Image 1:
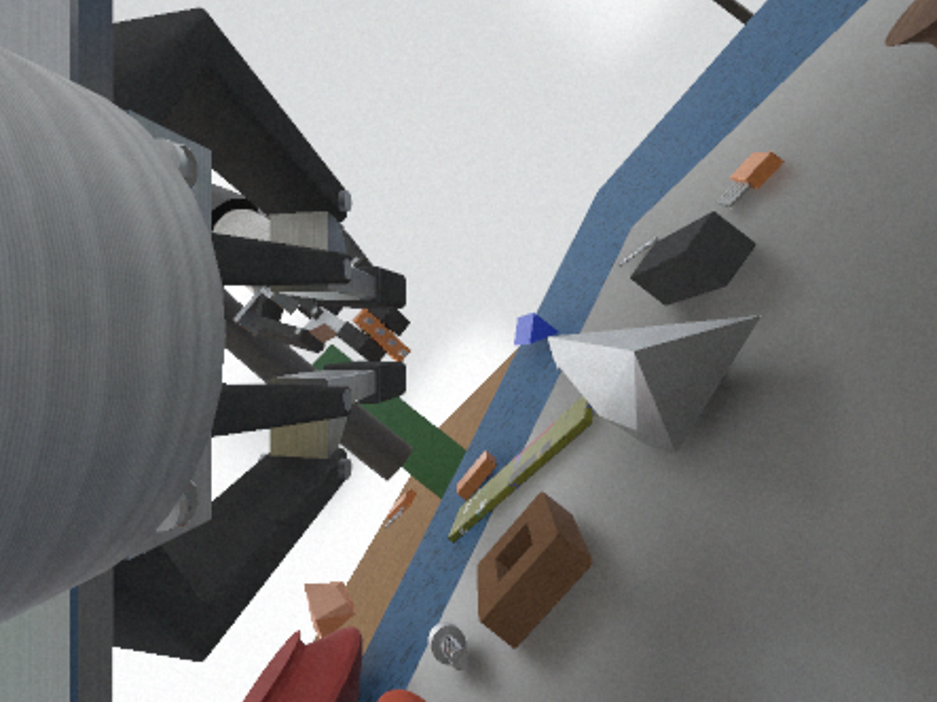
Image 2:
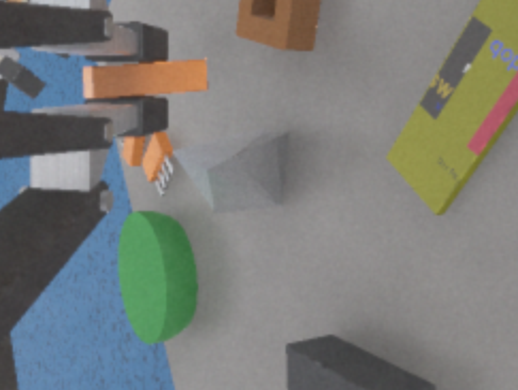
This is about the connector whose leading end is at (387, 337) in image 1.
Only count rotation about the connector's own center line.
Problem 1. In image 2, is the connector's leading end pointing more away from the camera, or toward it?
away
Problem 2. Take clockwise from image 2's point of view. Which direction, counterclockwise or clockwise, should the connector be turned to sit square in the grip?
clockwise
